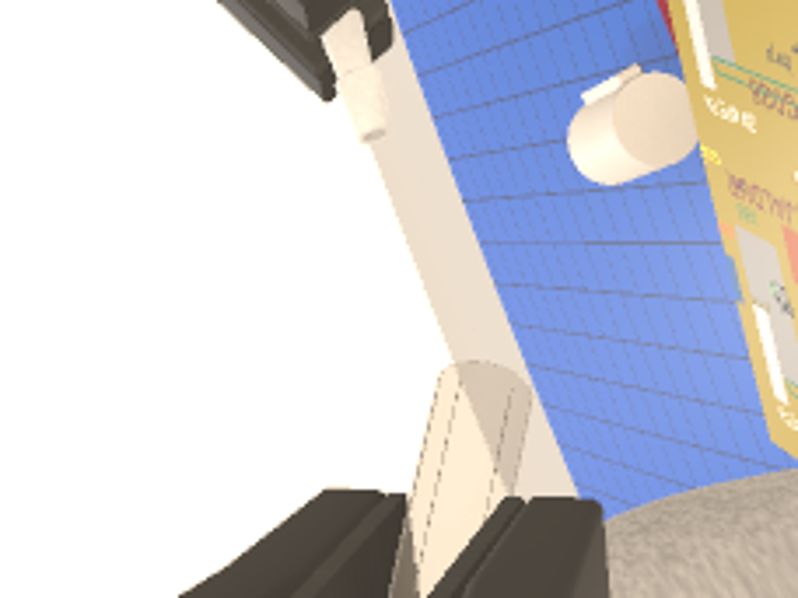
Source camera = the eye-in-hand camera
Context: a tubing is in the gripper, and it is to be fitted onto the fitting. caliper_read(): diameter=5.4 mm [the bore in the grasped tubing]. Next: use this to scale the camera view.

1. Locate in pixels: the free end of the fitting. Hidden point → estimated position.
(375, 135)
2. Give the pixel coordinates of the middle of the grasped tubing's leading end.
(485, 387)
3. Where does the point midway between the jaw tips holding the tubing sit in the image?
(462, 546)
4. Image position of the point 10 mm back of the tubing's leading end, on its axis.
(467, 472)
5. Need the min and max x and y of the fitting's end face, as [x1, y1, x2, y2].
[358, 125, 393, 144]
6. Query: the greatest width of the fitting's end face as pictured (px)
37
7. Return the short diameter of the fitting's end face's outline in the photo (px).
15
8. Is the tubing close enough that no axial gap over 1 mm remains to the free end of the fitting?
No
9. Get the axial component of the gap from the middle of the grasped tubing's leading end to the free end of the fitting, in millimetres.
30
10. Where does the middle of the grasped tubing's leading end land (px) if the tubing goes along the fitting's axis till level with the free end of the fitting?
(394, 126)
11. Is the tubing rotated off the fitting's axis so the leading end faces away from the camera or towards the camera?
Away
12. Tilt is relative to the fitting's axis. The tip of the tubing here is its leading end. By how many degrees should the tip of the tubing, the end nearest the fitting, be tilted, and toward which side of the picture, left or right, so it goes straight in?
28.0° to the left
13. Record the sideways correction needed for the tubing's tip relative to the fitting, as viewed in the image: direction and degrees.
Left, 28.0°
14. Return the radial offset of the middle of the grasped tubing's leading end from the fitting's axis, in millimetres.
2
